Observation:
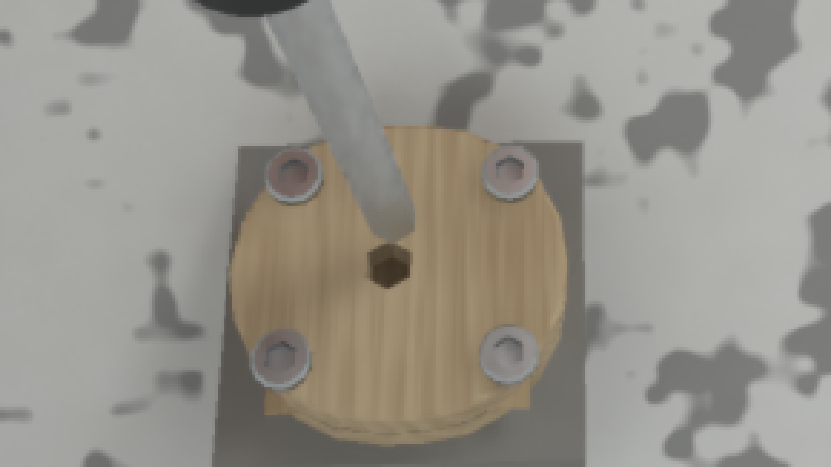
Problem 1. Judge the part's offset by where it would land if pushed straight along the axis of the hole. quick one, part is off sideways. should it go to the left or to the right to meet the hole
to the left
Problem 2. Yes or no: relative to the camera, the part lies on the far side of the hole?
Yes
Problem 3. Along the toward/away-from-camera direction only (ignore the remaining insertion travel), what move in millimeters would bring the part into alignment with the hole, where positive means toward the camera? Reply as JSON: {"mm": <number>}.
{"mm": 1.6}
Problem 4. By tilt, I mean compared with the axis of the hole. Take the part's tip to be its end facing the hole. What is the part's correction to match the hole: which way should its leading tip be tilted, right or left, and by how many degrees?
Left, 4 degrees
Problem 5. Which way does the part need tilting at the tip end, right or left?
Left
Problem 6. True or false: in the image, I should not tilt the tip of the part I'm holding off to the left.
False
